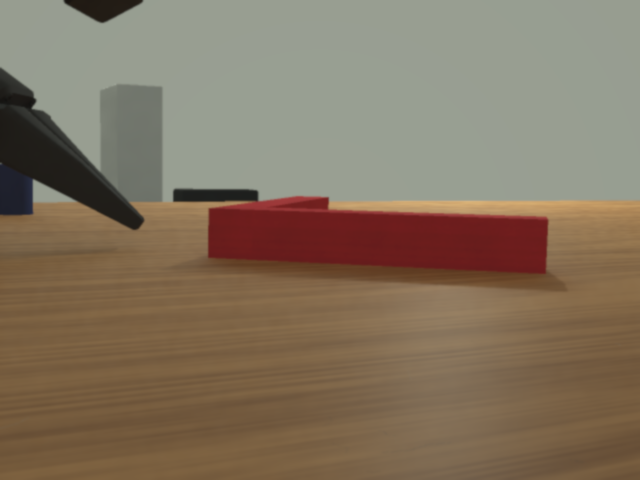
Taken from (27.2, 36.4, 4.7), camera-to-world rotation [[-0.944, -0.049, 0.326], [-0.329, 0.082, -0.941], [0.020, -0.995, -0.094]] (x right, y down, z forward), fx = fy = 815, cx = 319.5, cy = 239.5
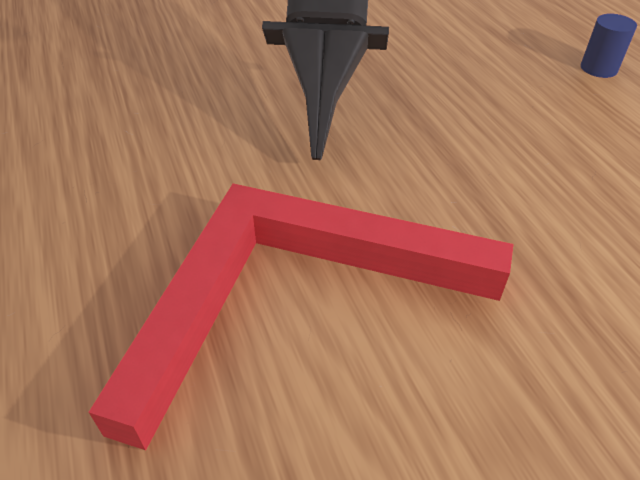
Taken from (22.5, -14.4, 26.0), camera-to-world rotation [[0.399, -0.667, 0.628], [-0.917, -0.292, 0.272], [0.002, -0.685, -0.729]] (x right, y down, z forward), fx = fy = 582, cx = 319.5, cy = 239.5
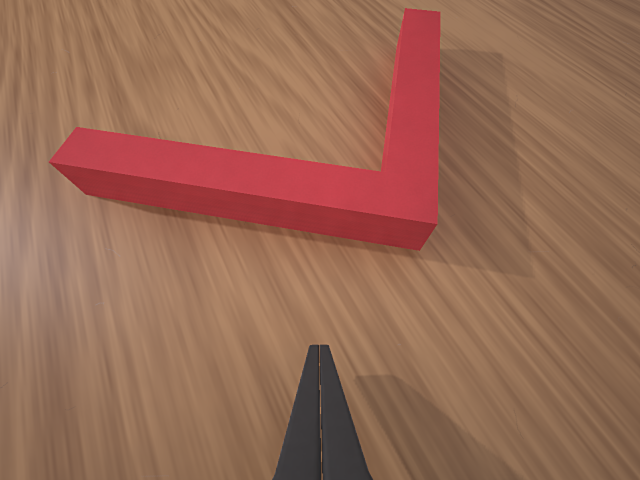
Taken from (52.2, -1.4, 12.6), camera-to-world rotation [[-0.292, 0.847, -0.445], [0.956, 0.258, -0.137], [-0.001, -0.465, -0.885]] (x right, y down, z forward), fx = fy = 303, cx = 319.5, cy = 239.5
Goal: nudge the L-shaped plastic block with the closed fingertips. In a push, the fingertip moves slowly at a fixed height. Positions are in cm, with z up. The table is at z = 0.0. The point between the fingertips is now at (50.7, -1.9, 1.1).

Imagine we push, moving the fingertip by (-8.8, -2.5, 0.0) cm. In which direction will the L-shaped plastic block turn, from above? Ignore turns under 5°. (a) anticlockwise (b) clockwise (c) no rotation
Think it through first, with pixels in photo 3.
The push goes from (319, 350) to (322, 156).
In photo 3, it goes mostly up.
The center of mass is at (327, 143).
The push's line passes through the center of mass.
Pushing up, through the center of mass, slides it with almost no turn.
Answer: c
